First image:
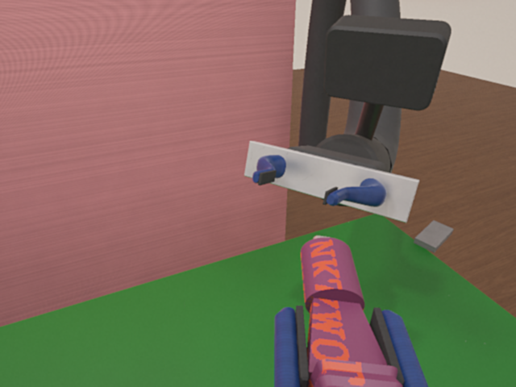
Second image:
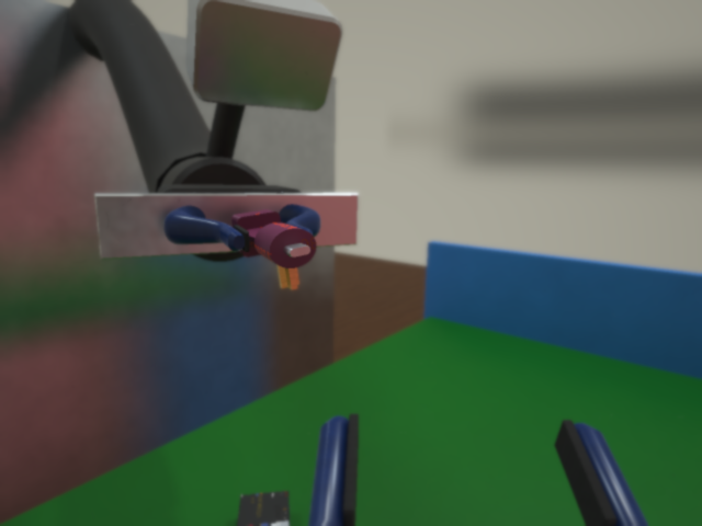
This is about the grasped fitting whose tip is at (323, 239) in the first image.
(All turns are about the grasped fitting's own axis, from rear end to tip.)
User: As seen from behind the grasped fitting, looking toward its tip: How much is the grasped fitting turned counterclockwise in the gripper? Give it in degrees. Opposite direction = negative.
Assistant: -8
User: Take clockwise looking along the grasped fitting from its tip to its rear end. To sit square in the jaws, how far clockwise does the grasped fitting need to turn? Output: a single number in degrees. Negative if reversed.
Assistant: 8
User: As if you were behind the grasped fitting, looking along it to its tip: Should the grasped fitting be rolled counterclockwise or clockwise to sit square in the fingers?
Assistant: Counterclockwise
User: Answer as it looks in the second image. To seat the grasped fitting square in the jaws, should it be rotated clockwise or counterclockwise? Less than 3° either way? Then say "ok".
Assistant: Clockwise
